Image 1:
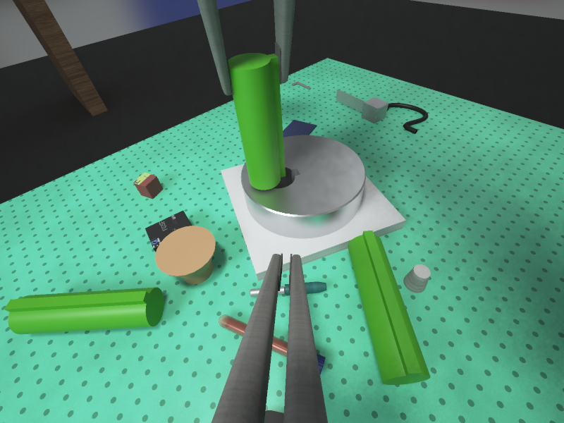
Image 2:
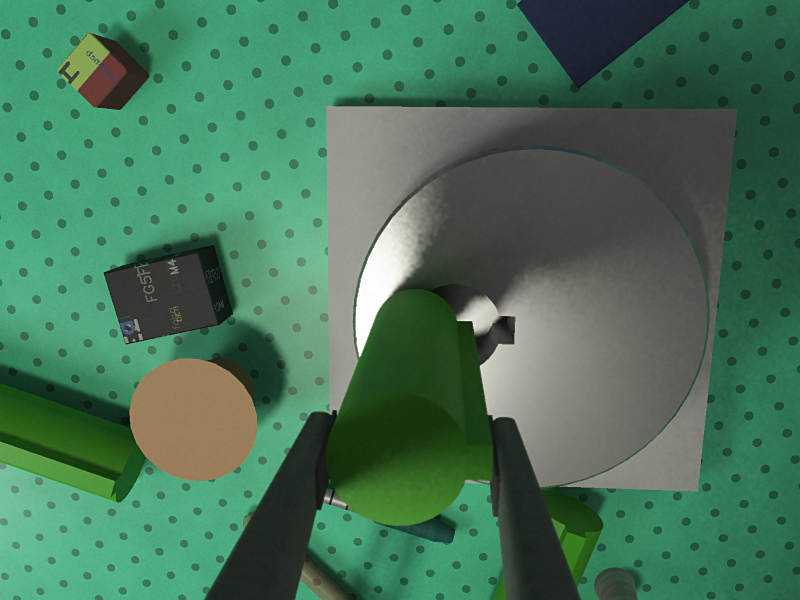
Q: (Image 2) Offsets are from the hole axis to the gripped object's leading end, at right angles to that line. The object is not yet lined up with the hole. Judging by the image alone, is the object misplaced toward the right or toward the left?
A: Toward the left
